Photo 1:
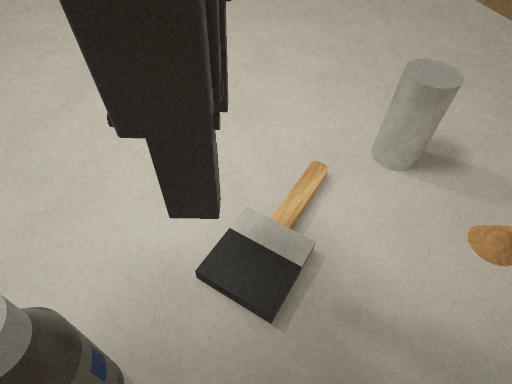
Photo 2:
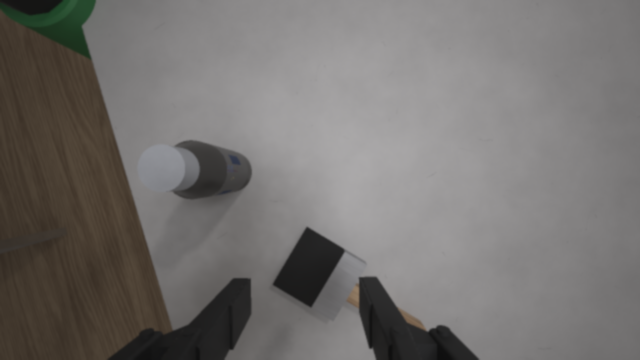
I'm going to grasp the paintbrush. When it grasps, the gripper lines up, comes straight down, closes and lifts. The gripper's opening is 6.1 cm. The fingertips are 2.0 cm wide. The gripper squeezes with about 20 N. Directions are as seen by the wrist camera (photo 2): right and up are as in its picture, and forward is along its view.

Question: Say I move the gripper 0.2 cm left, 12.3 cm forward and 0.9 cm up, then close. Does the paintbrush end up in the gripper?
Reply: No.
